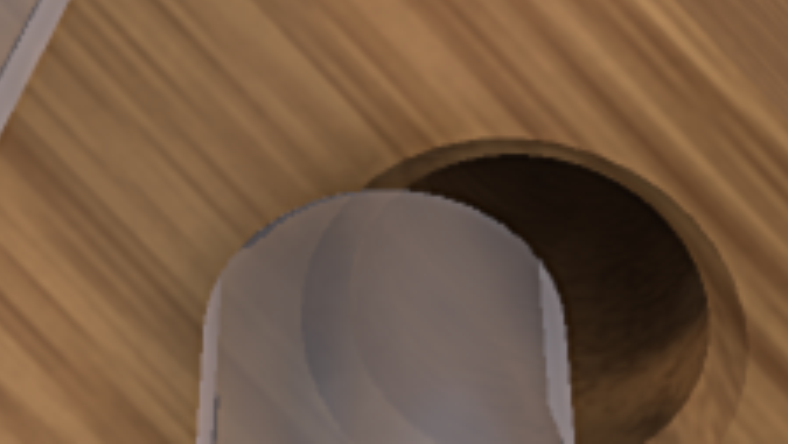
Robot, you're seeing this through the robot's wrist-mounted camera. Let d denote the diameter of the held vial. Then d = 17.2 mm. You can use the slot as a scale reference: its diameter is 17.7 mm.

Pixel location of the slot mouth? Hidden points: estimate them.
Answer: [522, 337]
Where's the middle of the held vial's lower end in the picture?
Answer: [384, 326]
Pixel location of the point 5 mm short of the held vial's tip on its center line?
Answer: [384, 393]
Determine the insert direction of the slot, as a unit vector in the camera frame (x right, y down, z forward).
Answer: [0.16, -0.33, 0.93]
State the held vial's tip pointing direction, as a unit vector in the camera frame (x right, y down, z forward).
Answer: [0.00, -0.42, 0.91]
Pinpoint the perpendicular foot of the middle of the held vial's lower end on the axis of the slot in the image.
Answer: [515, 369]
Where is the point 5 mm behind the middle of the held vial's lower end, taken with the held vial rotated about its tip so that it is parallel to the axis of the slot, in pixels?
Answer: [367, 384]
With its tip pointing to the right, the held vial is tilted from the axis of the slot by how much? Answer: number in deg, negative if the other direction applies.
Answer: -10
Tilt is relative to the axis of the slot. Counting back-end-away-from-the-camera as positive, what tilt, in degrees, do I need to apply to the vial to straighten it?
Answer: -3 degrees
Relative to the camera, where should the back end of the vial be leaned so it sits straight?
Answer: Toward the camera
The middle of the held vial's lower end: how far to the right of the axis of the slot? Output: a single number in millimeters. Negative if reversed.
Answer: -6.5
